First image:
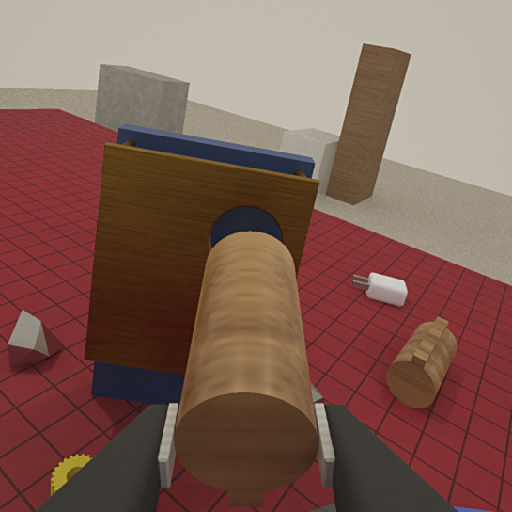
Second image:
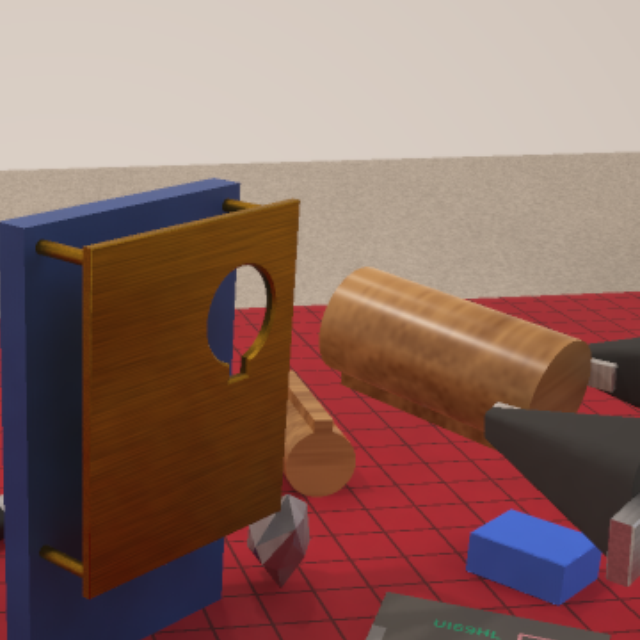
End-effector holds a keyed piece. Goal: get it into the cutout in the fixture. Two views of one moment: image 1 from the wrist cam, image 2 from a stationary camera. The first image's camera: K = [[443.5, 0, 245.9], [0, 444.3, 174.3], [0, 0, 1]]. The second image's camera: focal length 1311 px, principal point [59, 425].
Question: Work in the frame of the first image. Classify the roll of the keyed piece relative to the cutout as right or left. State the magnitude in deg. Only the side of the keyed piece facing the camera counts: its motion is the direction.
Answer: left, 10°

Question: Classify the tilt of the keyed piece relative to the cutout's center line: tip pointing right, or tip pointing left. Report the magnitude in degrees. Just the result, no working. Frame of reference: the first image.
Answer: right, 1°

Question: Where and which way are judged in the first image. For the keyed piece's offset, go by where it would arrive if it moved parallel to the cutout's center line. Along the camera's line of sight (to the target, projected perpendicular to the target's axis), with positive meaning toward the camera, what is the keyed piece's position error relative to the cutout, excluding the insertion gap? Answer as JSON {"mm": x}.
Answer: {"mm": 8.7}

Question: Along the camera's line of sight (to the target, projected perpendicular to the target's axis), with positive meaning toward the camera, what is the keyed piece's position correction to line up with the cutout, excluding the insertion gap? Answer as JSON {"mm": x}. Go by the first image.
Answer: {"mm": -8.7}

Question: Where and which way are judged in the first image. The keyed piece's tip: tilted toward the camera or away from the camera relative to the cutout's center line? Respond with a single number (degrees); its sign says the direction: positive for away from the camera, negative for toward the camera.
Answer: -6

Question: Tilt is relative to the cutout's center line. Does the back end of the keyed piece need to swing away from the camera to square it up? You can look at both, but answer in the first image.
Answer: No
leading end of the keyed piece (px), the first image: [250, 270]
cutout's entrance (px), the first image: [245, 241]
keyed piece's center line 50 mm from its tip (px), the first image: [247, 374]
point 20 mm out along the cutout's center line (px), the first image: [245, 260]
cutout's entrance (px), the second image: [242, 315]
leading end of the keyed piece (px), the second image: [352, 318]
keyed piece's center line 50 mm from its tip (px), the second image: [492, 371]
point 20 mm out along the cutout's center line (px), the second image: [288, 328]
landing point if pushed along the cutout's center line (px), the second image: [243, 290]
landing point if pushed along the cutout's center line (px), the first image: [249, 224]
